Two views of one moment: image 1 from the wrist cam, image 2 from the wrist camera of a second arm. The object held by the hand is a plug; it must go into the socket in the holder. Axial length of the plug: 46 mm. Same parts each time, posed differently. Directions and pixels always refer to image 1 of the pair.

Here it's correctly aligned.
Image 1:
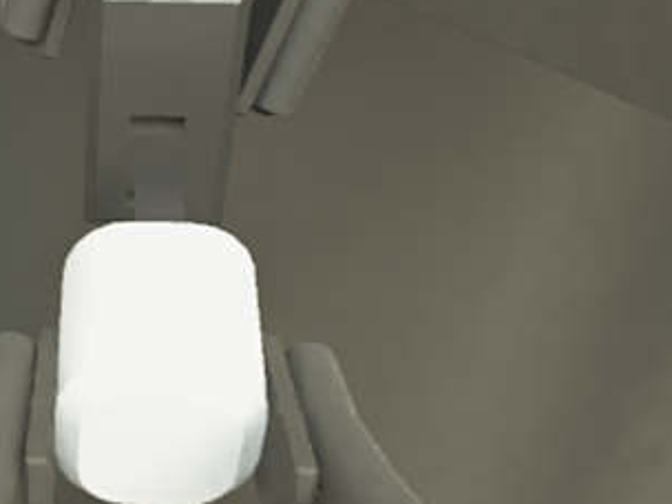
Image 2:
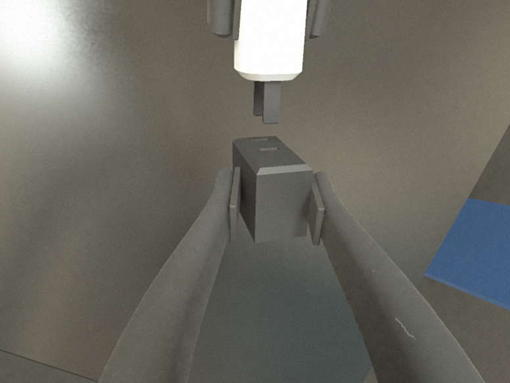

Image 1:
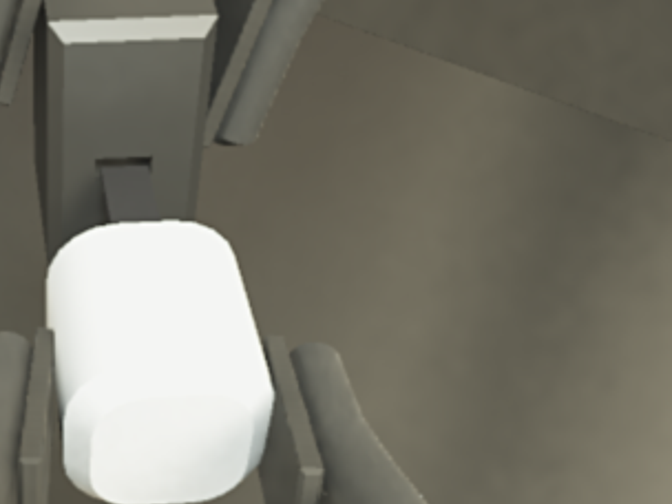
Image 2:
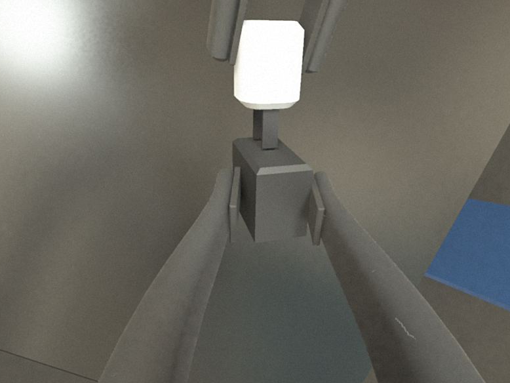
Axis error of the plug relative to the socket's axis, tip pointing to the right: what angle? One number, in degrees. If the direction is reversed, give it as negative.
0

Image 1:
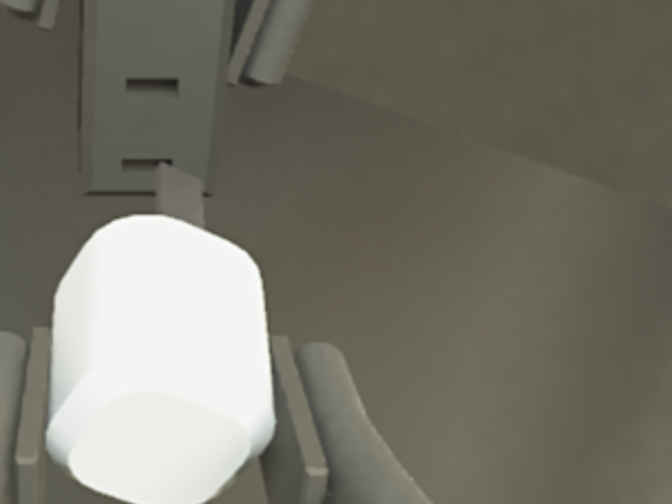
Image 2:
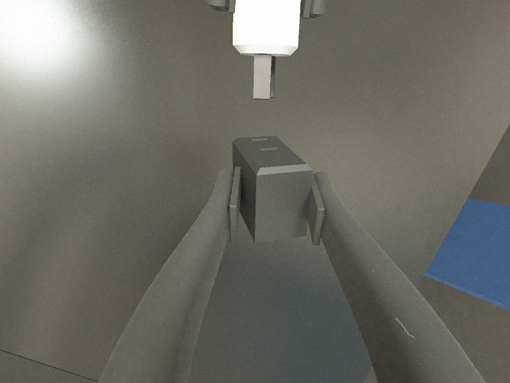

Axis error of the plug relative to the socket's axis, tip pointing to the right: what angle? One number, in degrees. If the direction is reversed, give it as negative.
+4

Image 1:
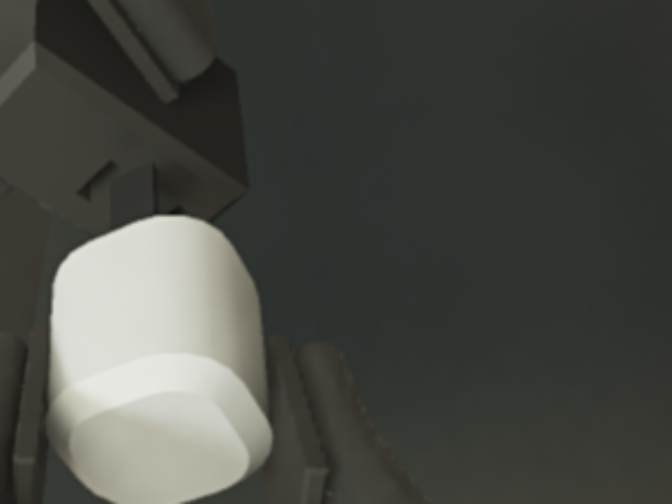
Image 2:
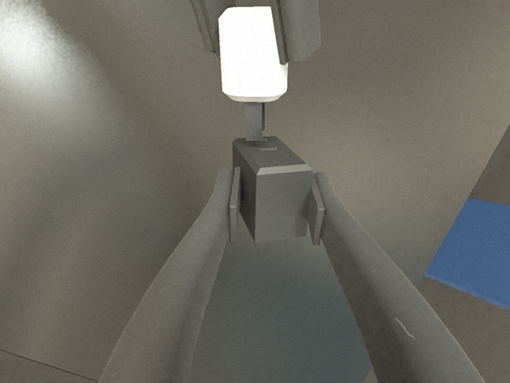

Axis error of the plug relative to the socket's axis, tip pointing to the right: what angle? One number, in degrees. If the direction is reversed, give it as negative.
+1

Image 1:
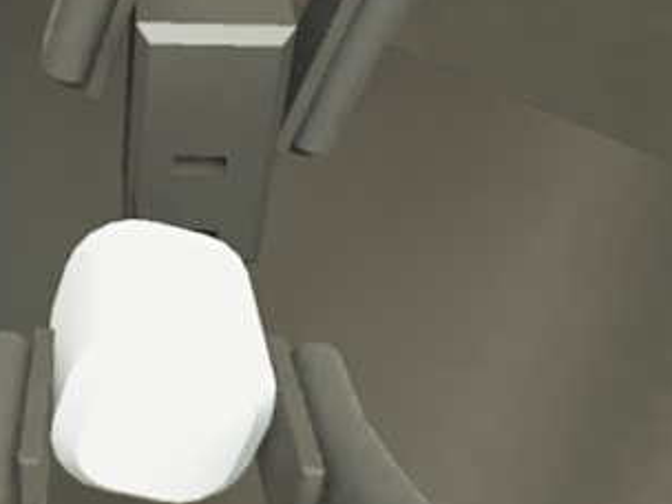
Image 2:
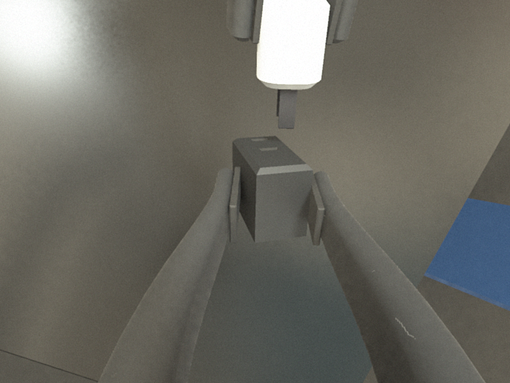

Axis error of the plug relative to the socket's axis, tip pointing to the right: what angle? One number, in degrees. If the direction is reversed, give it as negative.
-3

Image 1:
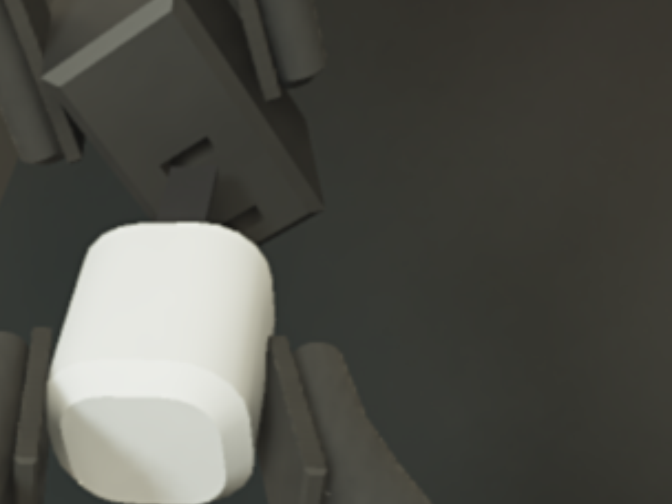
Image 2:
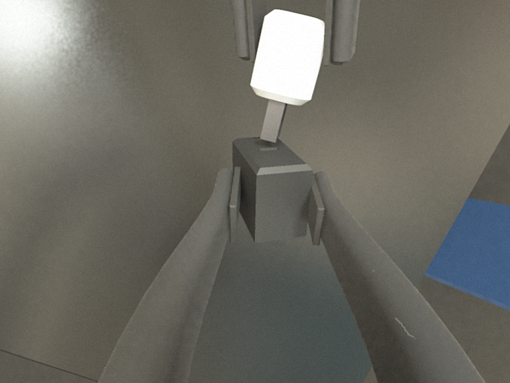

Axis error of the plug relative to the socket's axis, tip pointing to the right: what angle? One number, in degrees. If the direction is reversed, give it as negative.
+10
